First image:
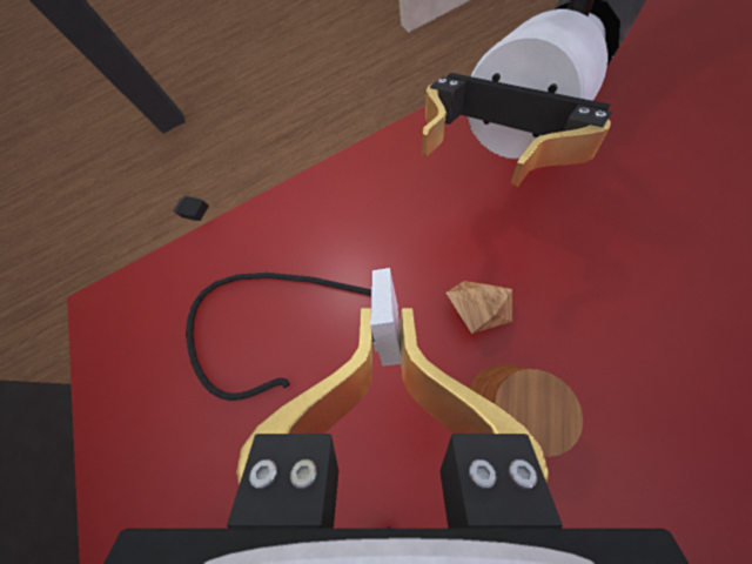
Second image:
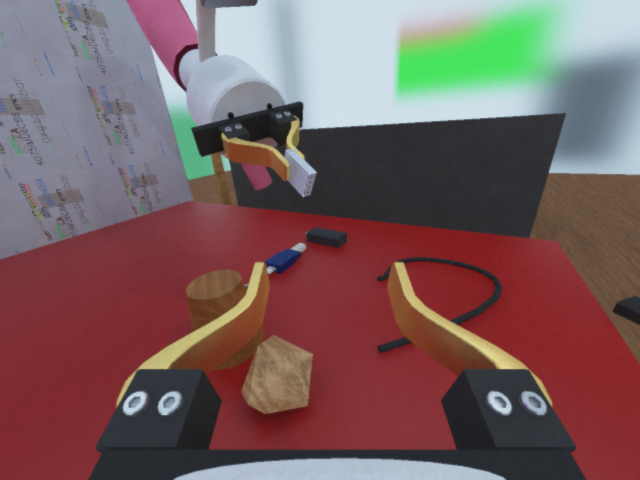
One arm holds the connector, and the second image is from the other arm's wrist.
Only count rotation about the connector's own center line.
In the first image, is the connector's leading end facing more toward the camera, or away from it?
Away
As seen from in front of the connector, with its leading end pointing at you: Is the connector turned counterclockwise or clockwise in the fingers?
Clockwise
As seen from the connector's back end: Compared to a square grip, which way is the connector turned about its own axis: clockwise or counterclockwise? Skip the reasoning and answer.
Counterclockwise
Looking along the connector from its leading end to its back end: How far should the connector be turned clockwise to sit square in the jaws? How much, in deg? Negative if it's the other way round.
-11
